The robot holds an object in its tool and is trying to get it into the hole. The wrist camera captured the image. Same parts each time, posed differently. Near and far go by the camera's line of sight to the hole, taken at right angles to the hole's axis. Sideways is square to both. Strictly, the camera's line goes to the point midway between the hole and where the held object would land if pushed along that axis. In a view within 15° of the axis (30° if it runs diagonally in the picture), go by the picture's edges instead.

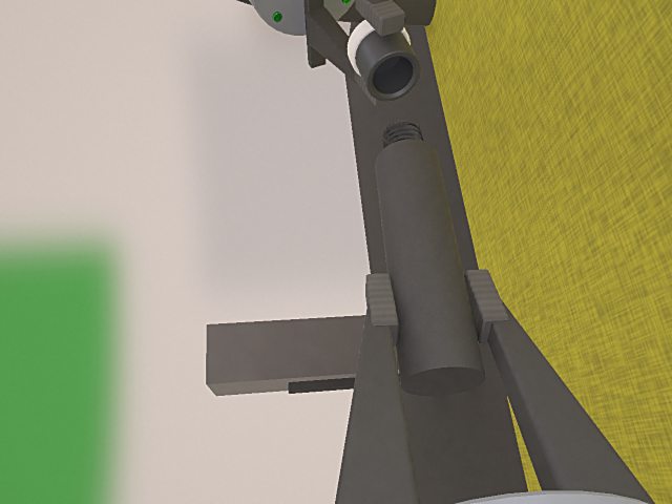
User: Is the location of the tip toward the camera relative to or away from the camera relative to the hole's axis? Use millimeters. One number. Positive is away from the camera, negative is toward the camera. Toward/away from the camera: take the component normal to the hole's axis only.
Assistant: +11.8

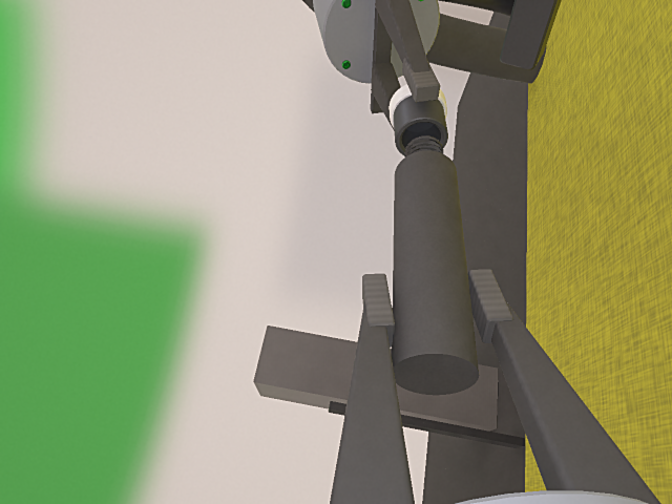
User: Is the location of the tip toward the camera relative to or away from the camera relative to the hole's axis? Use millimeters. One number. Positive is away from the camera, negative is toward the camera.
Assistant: -2.2
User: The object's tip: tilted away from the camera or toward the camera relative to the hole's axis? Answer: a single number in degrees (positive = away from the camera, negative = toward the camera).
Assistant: +4

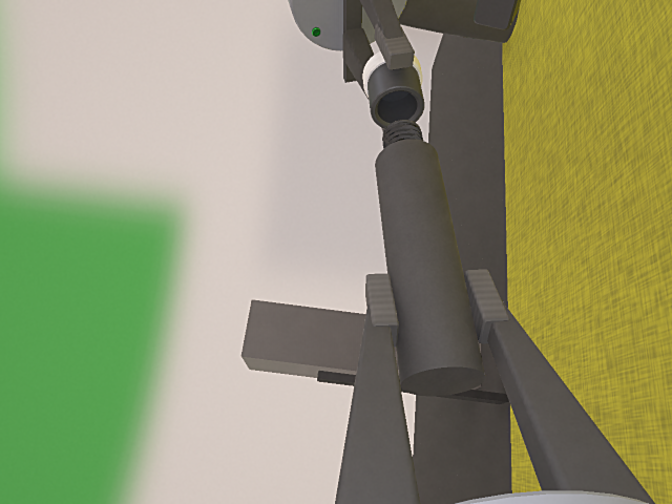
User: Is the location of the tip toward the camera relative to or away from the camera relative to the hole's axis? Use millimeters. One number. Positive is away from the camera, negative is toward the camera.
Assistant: 0.0
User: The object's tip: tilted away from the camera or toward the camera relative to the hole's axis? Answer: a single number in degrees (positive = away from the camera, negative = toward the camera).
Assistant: 0

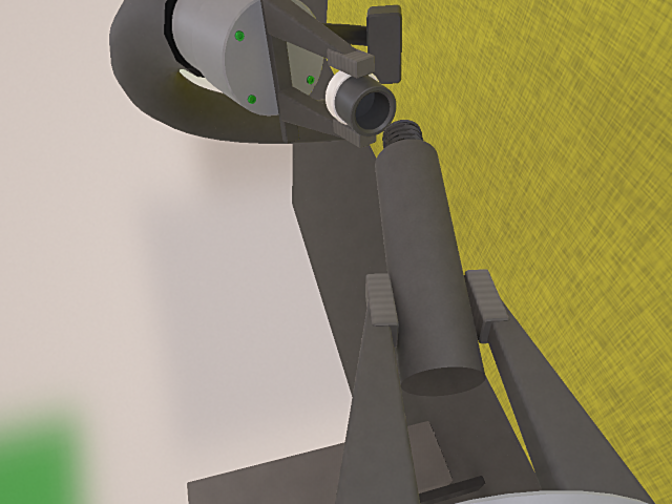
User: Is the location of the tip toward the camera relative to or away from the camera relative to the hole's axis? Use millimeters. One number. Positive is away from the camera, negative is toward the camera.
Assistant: +0.1
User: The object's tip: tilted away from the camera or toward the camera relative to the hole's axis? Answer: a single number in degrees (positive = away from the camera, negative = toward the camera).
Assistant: +5

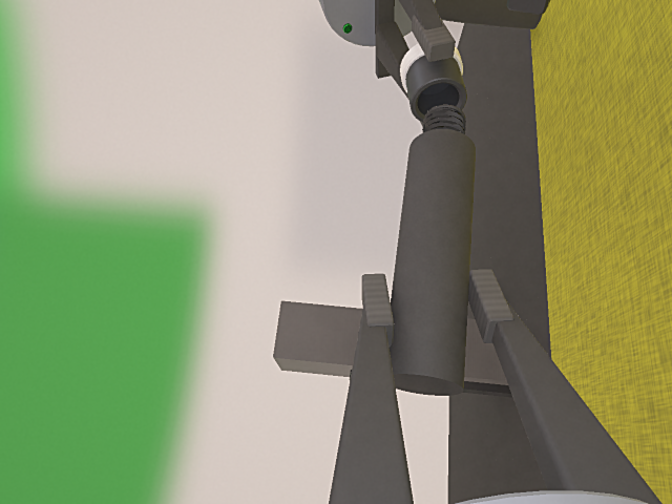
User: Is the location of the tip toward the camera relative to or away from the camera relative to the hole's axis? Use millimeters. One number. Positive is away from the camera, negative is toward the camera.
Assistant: -2.9
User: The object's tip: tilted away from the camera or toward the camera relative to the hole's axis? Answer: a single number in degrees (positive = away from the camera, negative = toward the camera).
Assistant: -3

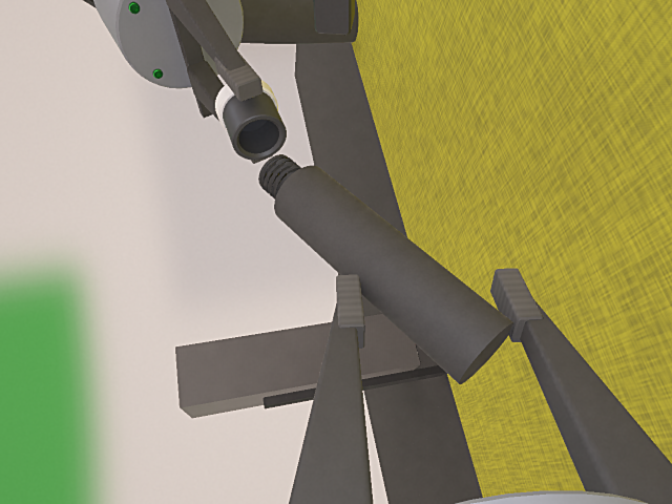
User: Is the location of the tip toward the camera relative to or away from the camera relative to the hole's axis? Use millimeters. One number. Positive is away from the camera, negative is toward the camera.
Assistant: +1.8

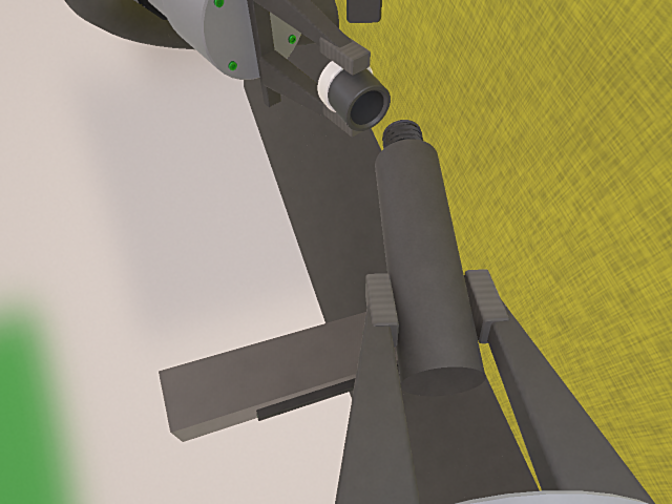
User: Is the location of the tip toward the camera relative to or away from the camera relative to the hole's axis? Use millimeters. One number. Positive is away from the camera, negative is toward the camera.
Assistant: -3.5

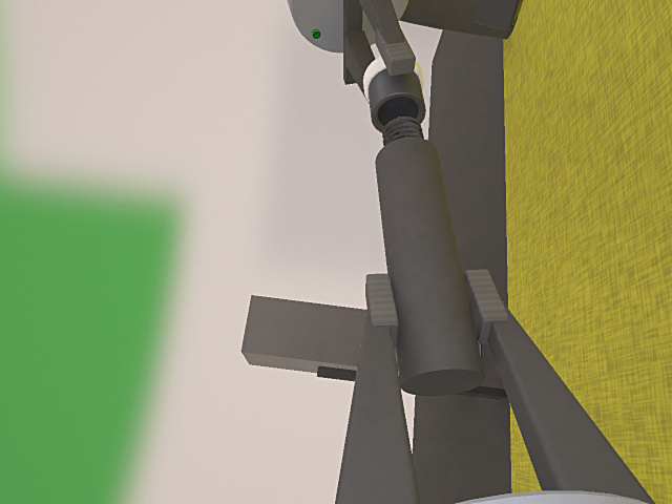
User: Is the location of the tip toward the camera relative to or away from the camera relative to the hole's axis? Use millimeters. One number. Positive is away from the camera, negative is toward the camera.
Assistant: -1.7
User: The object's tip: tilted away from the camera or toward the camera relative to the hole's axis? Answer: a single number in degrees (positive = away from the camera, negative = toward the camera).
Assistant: -1
